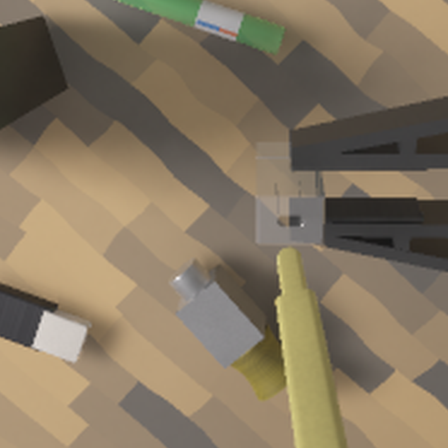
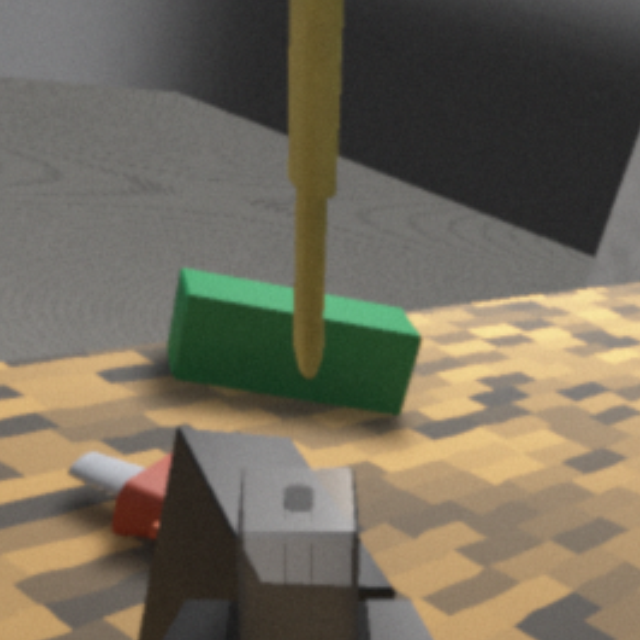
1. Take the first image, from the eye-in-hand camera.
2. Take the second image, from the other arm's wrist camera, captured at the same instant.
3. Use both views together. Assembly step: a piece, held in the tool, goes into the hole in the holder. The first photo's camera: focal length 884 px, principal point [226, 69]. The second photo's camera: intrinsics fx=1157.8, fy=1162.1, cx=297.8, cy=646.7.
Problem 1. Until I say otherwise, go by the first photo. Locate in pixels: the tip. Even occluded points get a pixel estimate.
[287, 250]
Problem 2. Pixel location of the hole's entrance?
[290, 221]
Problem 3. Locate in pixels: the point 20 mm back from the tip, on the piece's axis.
[300, 322]
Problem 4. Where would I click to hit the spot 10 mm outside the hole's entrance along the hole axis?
[293, 252]
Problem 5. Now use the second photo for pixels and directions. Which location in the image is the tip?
[307, 372]
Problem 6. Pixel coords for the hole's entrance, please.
[298, 497]
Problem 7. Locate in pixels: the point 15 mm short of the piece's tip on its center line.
[311, 173]
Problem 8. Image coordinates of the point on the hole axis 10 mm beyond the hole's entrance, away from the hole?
[298, 383]
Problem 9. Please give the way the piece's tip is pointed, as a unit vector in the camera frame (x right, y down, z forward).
[-0.02, 0.78, 0.62]
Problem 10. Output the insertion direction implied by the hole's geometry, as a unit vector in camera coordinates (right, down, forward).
[0.00, 0.82, 0.58]
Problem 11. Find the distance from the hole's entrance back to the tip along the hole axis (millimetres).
10.5
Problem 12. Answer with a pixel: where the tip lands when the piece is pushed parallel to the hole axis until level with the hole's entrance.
[306, 492]
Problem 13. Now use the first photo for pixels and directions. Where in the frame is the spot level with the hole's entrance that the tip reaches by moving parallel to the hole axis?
[285, 218]
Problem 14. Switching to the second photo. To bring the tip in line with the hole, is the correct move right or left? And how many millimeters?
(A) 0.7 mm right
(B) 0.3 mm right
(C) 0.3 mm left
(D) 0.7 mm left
D
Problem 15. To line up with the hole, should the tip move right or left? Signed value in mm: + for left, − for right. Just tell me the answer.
0.7
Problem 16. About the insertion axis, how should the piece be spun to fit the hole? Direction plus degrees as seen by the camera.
CW 13.5°
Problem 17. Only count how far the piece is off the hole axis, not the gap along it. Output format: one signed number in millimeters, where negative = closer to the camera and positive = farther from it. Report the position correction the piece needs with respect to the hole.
-1.0
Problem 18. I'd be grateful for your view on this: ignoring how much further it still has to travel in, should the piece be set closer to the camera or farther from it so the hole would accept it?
closer
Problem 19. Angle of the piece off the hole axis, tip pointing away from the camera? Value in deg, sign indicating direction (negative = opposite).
3.1
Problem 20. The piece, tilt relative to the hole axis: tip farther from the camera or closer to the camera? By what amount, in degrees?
3.1 degrees farther
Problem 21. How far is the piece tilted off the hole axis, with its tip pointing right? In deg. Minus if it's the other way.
-1.0
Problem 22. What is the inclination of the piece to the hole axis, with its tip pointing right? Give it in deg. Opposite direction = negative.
-1.0
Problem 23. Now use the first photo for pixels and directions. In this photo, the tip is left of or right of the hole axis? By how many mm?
0.9 mm left
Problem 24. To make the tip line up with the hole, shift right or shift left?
Right
